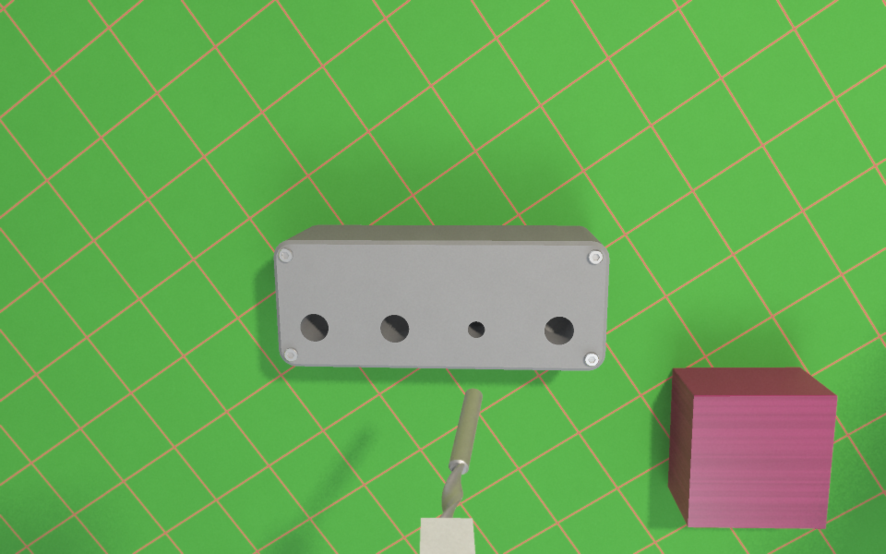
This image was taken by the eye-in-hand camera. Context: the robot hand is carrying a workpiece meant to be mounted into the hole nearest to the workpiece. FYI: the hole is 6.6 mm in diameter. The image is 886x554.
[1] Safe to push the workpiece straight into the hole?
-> Not yet. Tilt the workpiece's rear end 5° to the right and 18° toward the viewer, pivoting on its leading end. Shift the workpiece 0.8 mm to the left. Then push it straight in.
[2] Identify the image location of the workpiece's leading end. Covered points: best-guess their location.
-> [474, 394]
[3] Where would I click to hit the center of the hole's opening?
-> [476, 329]
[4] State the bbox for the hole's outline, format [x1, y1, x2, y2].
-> [467, 321, 484, 337]
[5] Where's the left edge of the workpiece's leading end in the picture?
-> [466, 393]
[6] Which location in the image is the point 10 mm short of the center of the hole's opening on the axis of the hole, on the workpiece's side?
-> [475, 337]
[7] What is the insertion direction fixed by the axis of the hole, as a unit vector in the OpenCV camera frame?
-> [0.07, -0.20, 0.98]
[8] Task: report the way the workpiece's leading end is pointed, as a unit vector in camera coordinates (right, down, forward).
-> [0.17, -0.49, 0.86]
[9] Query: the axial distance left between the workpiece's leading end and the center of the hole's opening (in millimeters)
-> 67.3 mm
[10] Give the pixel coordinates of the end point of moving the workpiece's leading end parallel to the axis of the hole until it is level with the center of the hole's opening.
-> [478, 329]
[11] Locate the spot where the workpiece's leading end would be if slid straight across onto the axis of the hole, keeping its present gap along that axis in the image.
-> [471, 394]
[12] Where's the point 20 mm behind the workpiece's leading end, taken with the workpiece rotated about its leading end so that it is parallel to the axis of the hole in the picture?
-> [472, 422]
